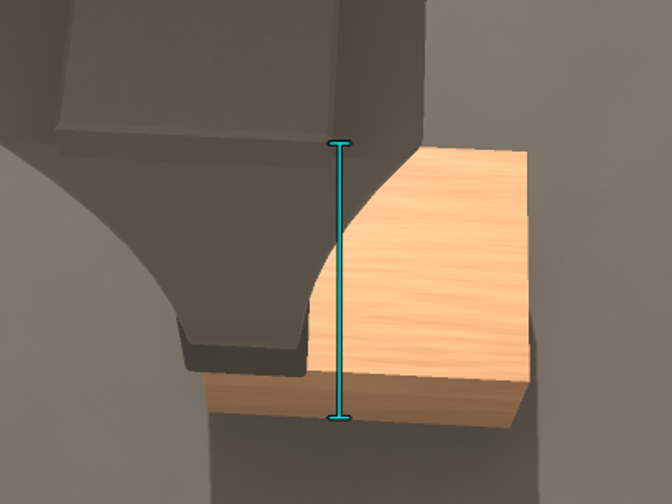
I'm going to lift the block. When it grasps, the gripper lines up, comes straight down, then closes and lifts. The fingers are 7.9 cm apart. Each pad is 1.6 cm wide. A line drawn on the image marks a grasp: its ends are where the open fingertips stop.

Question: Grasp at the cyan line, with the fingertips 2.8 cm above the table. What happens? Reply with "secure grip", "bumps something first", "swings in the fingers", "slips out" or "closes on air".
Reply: secure grip
